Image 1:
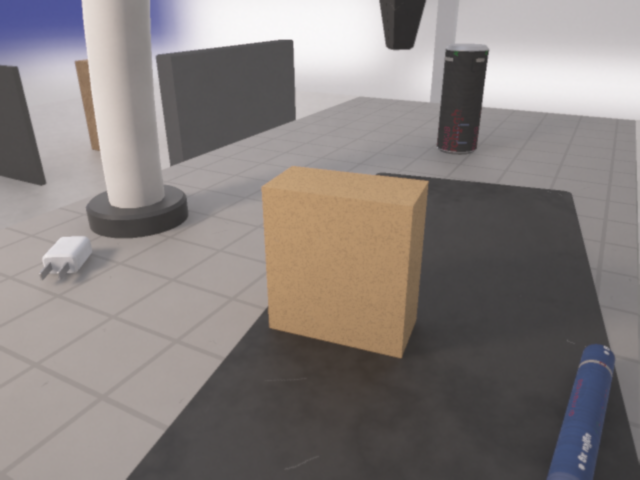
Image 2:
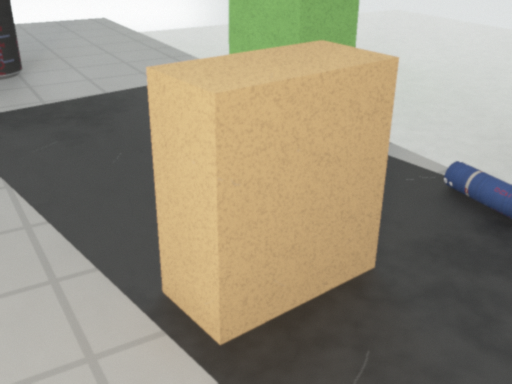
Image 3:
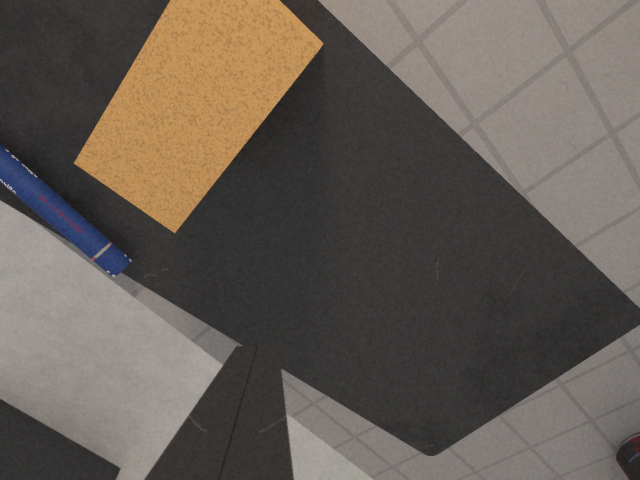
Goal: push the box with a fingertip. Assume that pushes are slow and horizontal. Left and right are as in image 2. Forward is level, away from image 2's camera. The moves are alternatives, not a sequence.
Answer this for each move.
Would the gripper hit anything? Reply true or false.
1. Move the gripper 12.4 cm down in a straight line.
false
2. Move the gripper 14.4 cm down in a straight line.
true
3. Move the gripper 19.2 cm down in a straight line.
true
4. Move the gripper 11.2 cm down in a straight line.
false
